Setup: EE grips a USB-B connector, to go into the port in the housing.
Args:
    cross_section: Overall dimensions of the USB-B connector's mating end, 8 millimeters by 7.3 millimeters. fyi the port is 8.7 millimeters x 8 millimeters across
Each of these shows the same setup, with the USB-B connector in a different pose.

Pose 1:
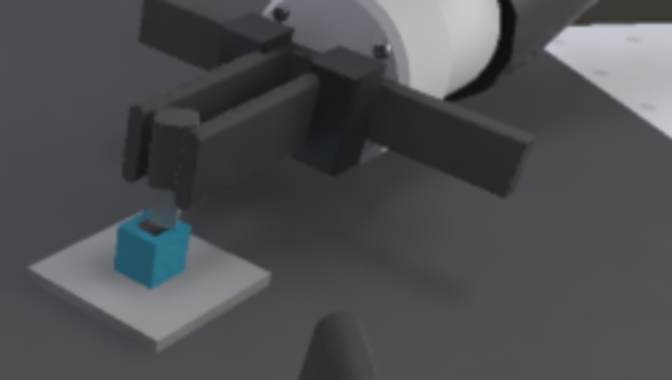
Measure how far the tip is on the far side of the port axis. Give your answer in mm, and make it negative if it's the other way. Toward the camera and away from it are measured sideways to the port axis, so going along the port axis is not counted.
3
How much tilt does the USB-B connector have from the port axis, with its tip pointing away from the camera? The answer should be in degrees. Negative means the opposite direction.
0
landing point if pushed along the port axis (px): x=164, y=221
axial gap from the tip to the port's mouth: 0 mm

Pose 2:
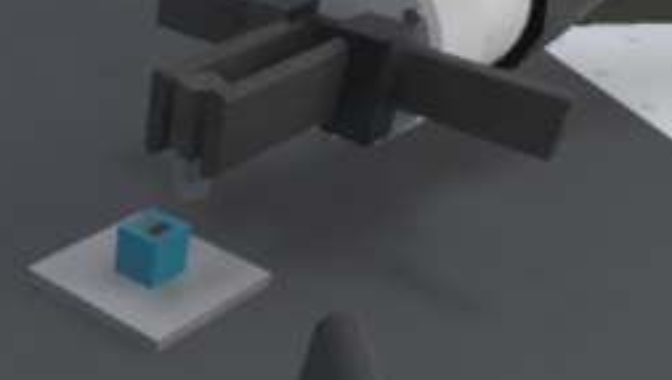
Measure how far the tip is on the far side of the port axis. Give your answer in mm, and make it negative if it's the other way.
-2
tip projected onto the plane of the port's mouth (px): x=182, y=232
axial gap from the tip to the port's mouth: 12 mm

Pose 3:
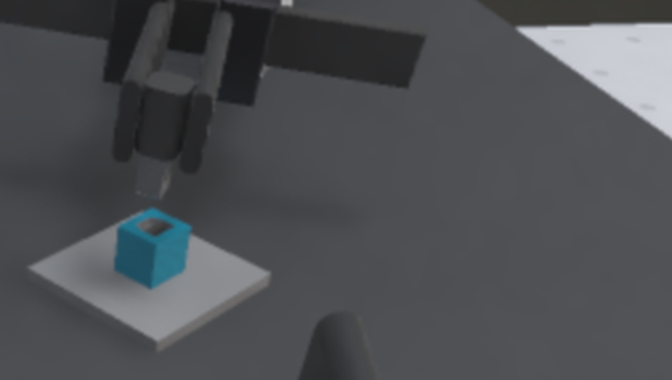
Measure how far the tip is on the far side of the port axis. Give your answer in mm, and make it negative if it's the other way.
-1
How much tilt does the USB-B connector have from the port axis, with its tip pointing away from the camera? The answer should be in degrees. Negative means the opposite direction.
3
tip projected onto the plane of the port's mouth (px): x=146, y=227
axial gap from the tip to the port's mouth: 11 mm

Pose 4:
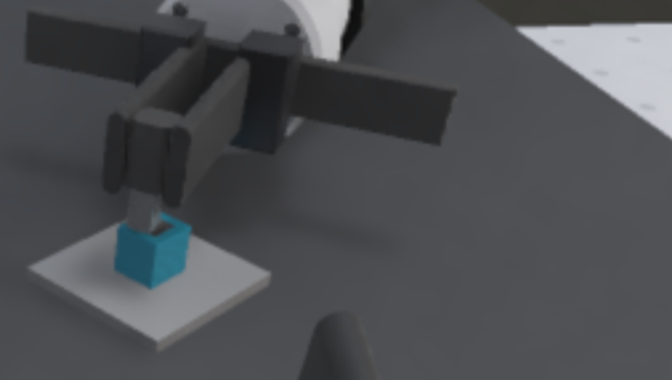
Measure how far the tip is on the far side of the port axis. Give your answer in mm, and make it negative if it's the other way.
-4
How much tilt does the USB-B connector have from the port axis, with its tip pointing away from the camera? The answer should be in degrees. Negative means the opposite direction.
-2
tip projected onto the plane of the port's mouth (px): x=141, y=232
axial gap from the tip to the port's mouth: 2 mm

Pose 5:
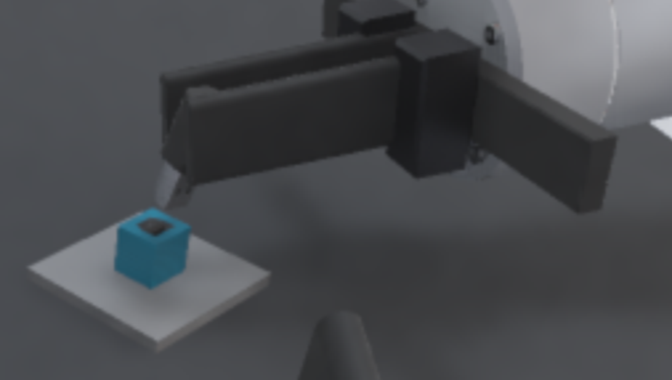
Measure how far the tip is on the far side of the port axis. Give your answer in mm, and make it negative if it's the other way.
-3
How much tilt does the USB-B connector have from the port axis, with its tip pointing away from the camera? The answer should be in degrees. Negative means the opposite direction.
2
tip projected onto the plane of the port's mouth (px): x=163, y=233
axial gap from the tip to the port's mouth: 10 mm

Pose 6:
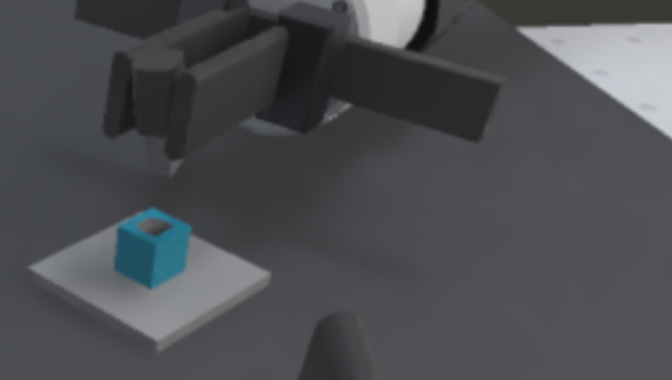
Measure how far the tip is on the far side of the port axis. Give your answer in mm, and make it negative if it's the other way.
-1
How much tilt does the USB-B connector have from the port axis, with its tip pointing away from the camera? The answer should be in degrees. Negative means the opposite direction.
7
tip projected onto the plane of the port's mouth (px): x=156, y=228
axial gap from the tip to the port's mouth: 18 mm

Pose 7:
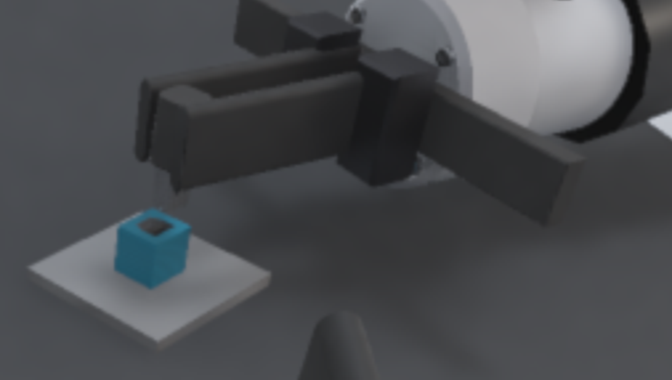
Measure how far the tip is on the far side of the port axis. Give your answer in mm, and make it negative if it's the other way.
-2
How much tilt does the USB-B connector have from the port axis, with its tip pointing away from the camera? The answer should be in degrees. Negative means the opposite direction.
1
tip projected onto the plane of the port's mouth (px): x=164, y=230
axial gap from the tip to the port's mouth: 8 mm

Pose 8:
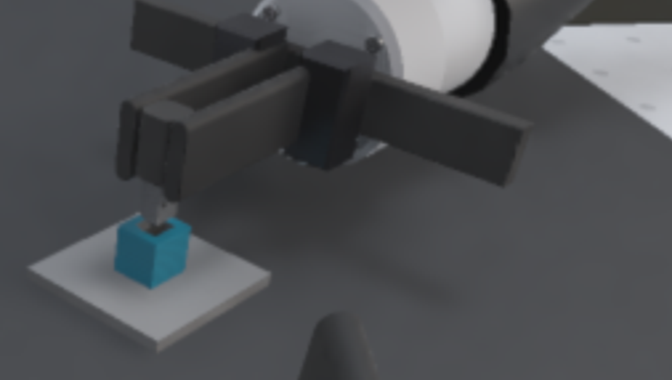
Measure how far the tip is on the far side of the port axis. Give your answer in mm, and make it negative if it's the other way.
0
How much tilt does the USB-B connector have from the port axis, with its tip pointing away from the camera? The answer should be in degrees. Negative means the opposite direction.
0
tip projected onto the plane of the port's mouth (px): x=154, y=226
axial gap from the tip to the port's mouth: 3 mm
